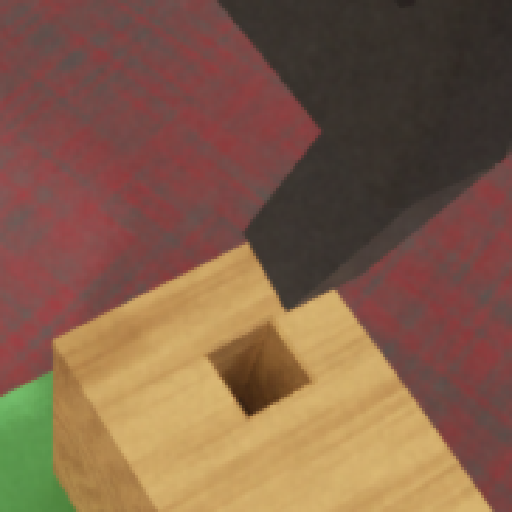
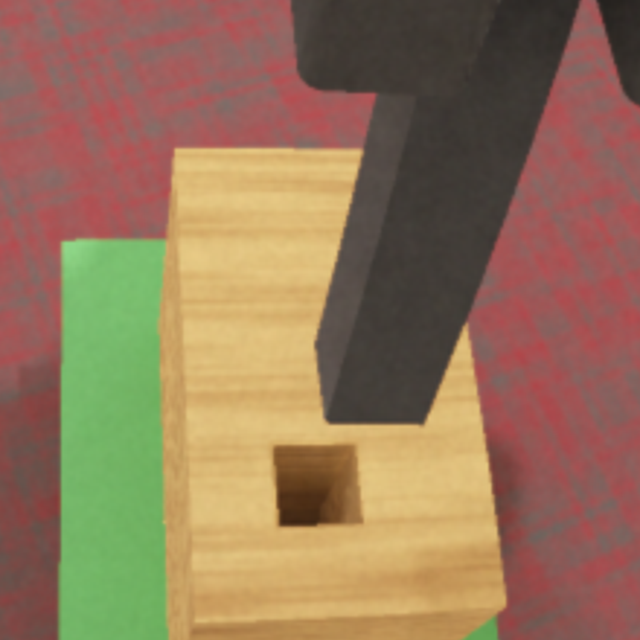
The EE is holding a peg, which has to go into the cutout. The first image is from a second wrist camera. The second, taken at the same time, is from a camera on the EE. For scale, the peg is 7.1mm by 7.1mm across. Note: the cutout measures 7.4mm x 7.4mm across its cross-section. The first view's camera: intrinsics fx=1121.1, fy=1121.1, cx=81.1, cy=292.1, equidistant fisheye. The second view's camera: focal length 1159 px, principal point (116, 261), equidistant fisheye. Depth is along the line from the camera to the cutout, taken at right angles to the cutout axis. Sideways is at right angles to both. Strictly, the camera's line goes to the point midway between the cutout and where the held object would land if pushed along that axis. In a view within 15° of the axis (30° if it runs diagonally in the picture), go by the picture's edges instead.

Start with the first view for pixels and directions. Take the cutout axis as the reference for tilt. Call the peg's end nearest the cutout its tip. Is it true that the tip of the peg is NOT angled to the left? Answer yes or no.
no

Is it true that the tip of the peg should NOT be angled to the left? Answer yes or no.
yes

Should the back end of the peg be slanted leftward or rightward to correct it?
It should be slanted leftward.

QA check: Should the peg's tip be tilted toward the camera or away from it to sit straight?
The tip should be tilted 10.5° toward the camera.

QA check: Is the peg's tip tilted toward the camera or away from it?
The tip is tilted 10.5° away from the camera.
